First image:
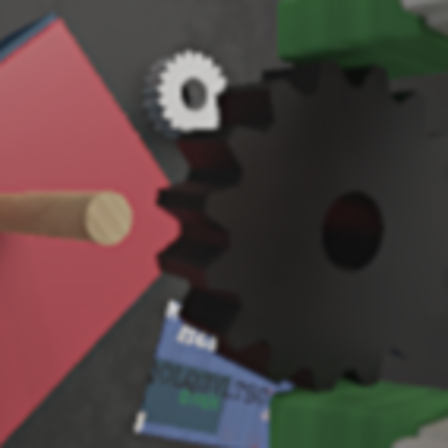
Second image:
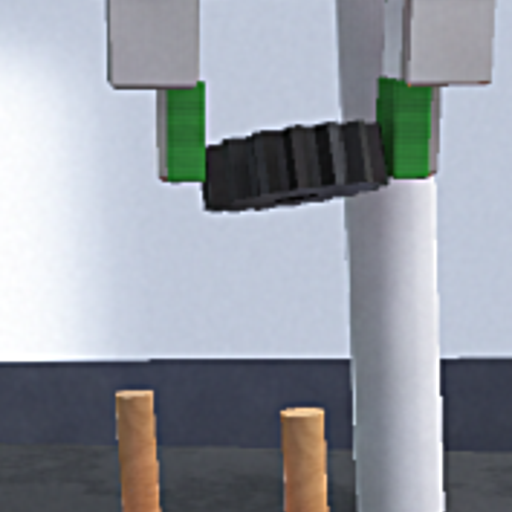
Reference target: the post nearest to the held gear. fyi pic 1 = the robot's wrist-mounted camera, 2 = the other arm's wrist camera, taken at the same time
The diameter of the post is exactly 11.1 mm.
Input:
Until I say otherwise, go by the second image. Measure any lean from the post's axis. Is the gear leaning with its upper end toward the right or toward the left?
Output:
Its upper end is leaning toward the left.
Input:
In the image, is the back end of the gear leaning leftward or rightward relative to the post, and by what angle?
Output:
Leftward, 5.1°
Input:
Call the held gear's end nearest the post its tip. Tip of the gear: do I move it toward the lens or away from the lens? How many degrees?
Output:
Away from the lens, 7.6°
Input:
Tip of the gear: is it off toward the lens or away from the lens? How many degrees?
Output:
Toward the lens, 7.6°
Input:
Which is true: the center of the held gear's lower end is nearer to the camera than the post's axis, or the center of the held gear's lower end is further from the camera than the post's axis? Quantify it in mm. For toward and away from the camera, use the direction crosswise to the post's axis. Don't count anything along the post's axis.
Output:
0.8 mm nearer
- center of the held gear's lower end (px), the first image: (292, 222)
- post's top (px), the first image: (109, 218)
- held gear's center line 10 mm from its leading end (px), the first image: (332, 228)
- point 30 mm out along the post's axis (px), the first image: (190, 222)
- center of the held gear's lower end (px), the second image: (296, 198)
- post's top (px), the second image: (302, 412)
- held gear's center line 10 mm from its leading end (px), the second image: (291, 159)
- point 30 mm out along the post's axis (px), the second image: (296, 298)
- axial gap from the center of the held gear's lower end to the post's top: 55.7 mm
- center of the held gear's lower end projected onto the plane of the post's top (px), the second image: (306, 412)
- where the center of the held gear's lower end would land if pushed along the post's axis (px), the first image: (113, 214)
